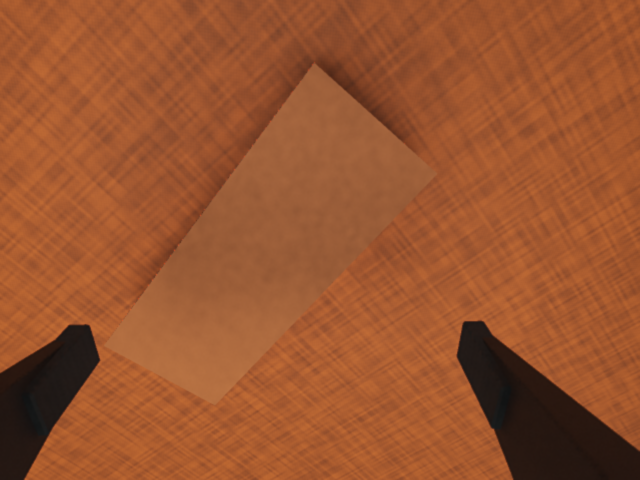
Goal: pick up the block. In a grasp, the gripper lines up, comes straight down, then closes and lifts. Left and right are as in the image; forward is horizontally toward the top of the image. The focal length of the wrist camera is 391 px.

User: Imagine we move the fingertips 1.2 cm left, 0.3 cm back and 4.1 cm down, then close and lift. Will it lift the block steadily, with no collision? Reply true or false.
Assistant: false

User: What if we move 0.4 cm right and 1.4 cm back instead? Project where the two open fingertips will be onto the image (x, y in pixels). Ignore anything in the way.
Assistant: (121, 378) and (465, 374)

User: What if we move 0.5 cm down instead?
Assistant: (105, 331) and (453, 328)

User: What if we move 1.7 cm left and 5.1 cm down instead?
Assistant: (116, 260) and (374, 258)

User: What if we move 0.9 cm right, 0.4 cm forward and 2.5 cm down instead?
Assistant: (158, 285) and (462, 282)

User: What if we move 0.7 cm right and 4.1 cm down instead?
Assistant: (170, 271) and (441, 269)

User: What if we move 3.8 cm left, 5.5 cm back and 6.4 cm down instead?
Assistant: (111, 347) and (322, 345)

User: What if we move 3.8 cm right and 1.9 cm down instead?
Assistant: (241, 304) and (553, 301)
